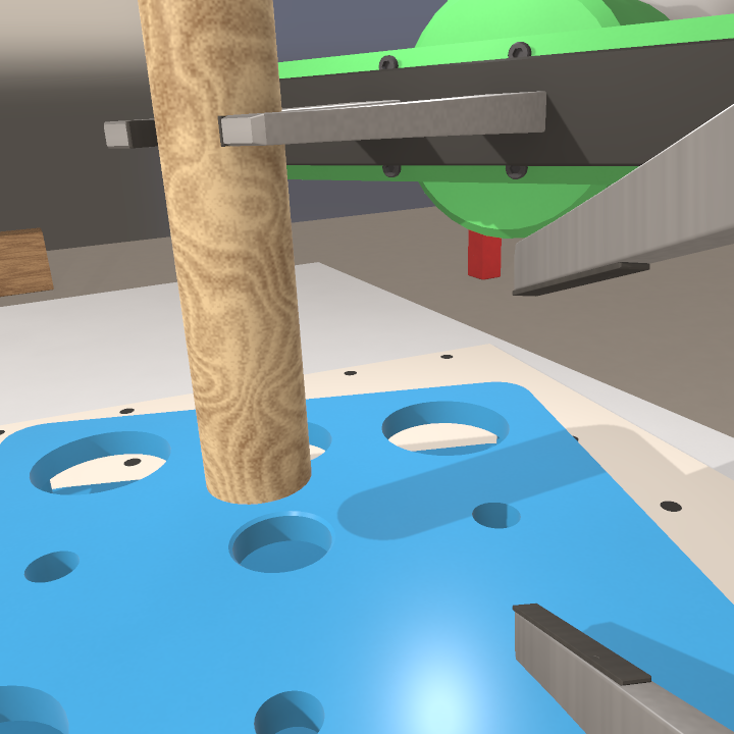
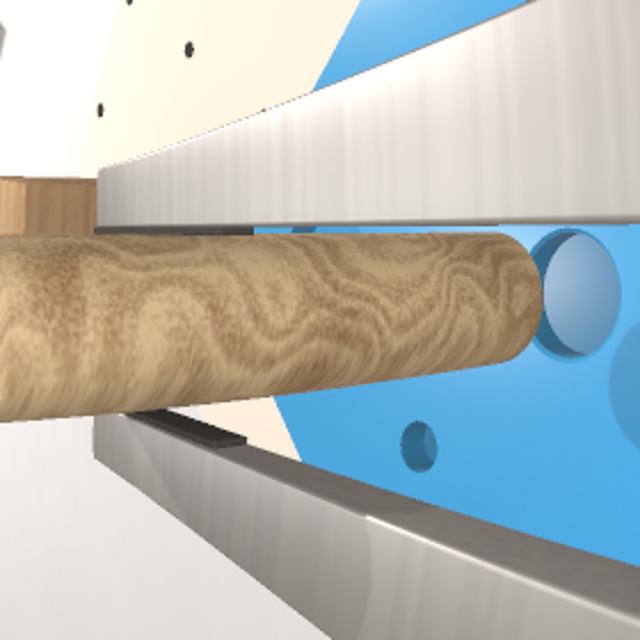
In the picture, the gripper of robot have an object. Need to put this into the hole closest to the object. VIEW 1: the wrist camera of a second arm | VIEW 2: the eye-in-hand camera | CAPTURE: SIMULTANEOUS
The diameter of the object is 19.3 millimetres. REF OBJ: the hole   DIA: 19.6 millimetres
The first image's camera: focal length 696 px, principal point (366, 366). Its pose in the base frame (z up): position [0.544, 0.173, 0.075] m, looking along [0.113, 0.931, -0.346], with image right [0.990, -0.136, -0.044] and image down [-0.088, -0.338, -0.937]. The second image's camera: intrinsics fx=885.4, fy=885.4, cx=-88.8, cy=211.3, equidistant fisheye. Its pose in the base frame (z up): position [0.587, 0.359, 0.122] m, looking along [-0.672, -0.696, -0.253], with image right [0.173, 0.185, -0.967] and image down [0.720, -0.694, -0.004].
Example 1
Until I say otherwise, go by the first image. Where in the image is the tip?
(259, 476)
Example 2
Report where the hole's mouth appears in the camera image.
(282, 539)
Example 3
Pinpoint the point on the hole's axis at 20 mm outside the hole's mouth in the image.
(273, 448)
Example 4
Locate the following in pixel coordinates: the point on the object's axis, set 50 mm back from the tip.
(228, 201)
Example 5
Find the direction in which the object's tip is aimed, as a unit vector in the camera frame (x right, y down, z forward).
[0.05, 0.94, 0.34]
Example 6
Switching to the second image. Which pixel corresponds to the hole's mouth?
(568, 295)
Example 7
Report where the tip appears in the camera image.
(492, 298)
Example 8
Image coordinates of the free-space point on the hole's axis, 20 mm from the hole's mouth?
(495, 303)
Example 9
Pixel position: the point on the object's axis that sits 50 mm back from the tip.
(227, 317)
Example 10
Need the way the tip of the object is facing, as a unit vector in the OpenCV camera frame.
[0.97, 0.01, 0.26]
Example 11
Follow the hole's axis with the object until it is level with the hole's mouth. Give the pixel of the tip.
(548, 292)
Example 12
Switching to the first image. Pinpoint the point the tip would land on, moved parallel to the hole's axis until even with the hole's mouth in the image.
(267, 549)
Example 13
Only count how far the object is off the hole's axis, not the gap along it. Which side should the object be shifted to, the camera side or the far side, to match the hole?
The far side, 2.5 mm.
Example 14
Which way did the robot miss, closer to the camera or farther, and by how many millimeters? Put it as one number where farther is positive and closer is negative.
-2.5 mm
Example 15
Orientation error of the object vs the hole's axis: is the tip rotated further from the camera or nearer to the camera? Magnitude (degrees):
0°
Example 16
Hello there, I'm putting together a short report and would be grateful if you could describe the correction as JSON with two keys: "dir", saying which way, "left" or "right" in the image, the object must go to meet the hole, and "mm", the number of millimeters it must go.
{"dir": "right", "mm": 3.0}
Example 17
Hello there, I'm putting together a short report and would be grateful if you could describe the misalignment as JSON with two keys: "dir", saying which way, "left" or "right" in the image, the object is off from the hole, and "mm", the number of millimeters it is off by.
{"dir": "left", "mm": 3.0}
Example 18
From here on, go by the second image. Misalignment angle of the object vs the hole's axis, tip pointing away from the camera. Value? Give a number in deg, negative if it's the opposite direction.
0
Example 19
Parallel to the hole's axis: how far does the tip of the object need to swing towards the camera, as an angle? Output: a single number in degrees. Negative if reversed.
0
